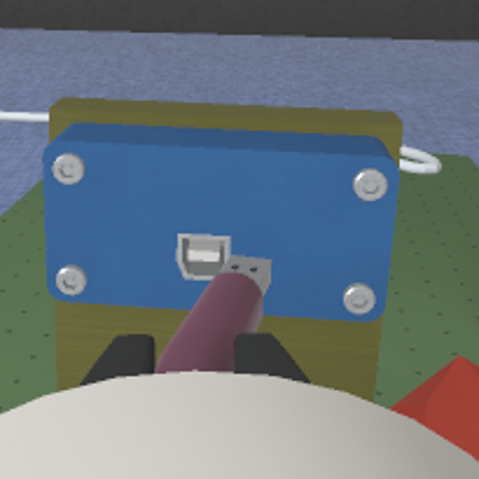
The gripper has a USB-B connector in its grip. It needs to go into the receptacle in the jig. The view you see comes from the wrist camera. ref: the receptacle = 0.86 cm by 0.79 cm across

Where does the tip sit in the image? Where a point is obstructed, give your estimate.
(251,274)
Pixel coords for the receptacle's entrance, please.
(203,257)
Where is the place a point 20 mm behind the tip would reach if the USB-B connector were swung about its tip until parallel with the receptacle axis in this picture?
(249,326)
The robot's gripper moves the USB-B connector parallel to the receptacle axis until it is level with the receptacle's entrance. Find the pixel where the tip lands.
(251,262)
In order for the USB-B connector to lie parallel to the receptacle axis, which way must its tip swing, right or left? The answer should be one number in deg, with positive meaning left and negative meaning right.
13
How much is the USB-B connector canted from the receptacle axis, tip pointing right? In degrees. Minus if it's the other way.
13
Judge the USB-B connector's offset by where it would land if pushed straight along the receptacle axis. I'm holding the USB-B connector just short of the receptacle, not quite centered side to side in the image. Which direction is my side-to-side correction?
Leftward.
